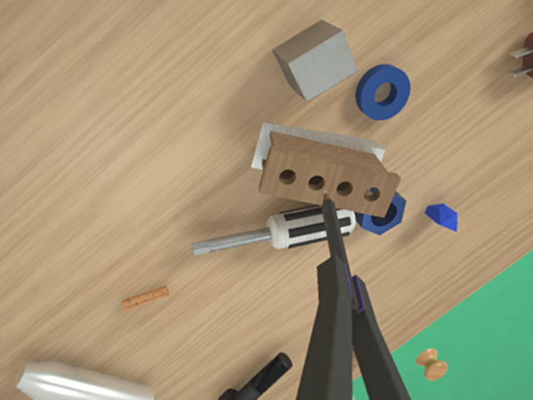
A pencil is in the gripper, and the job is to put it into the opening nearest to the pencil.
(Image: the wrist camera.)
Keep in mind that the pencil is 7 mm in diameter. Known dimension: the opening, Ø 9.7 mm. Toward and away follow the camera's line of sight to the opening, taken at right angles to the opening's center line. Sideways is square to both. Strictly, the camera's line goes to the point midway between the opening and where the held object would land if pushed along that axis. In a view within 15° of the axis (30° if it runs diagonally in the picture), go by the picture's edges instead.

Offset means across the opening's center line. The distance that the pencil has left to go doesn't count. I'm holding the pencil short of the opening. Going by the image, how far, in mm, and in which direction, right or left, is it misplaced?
2.7 mm, right
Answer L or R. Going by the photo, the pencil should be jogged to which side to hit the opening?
L
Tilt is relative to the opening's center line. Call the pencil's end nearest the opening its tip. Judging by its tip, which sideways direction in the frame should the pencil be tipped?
Left
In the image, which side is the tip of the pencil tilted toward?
Right
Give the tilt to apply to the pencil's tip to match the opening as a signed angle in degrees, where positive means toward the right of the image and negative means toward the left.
-5.3°
